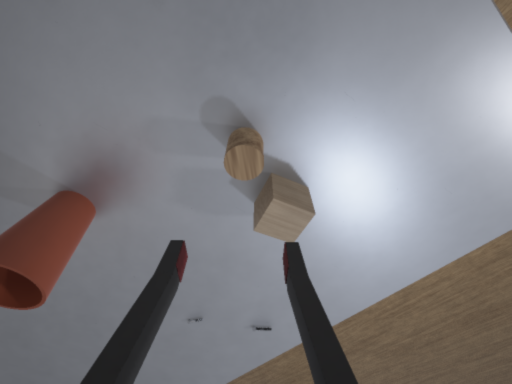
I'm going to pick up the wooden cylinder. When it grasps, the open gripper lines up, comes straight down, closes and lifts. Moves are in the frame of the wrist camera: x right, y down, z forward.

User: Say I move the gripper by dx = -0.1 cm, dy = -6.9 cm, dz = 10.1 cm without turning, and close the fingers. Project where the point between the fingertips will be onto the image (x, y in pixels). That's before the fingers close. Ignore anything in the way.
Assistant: (242, 150)

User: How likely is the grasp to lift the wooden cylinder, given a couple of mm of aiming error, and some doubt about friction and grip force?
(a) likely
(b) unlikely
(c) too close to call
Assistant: a

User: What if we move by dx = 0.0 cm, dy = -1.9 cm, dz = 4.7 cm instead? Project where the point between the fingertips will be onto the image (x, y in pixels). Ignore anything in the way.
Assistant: (240, 209)

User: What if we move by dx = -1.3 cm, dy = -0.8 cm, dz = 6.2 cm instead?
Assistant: (225, 221)

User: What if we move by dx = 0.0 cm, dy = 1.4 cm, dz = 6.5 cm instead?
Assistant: (241, 249)

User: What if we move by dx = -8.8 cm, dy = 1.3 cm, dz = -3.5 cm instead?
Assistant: (10, 299)
